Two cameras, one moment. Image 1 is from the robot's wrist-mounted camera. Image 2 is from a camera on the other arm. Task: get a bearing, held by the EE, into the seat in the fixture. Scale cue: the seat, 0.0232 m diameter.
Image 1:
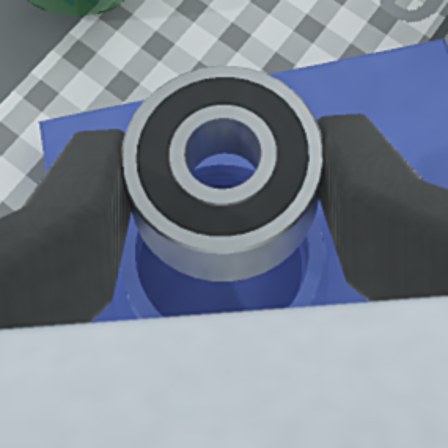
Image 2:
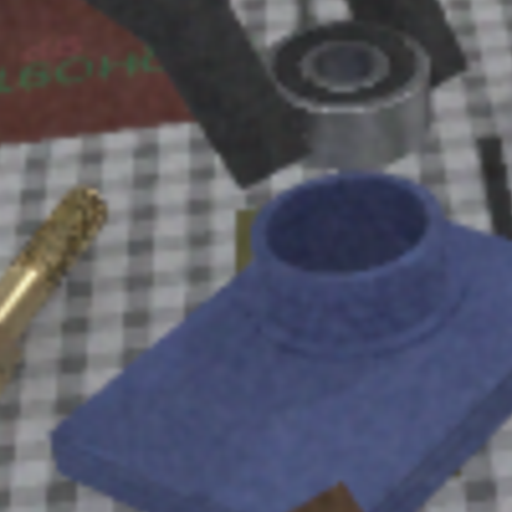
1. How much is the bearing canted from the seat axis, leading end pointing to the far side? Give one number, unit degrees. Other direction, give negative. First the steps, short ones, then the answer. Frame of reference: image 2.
Leading end at (346, 123)
10 mm back along its center line: (344, 60)
If it were straight, that would be at (337, 59)
The difference has a component of 1.6 px to the near side
At about 3.79 px/mm, that's 1.6 / 3.79 = 0.4 mm
Its back end leans asin(0.4 / 10) = 2° that way, so its leading end points to the far side
Answer: 2
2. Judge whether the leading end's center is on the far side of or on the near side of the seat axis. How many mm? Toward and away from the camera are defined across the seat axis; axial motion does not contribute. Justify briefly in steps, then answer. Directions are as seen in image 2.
Image 2: leading end at (346, 123), seat at (346, 224)
Image 1: leading end at (224, 186), seat at (222, 248)
Let g be the gap along the axis, d the offset away from image 2's camera, and s the offset to the right in image 2
s ≈ 1.7 mm
In image 2 it looks 13.4 mm out along the axis: 0.83 g + 0.56 d = 13.4
In image 1 it looks 7.0 mm out along the axis: 0.25 g - 0.84 d + 0.49 s = 7.0
Solving: g = 17.6 mm, d = -2.1 mm
Answer: 2.1 mm to the near side
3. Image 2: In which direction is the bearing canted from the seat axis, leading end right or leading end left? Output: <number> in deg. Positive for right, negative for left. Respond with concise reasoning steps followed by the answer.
Leading end at (346, 123)
10 mm back along its center line: (344, 60)
If it were straight, that would be at (337, 59)
The difference has a component of 6.9 px right
At about 7.62 px/mm, that's 6.9 / 7.62 = 0.9 mm
Its back end leans asin(0.9 / 10) = 5° that way, so its leading end points left
Answer: -5
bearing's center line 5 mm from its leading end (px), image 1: (223, 169)
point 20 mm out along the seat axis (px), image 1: (226, 203)
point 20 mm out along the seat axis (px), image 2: (330, 103)
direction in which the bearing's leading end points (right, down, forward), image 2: [-0.02, 0.78, 0.62]
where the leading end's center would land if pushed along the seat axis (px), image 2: (360, 231)
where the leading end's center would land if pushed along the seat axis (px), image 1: (221, 227)
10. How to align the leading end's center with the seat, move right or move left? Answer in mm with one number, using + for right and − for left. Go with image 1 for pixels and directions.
0.2
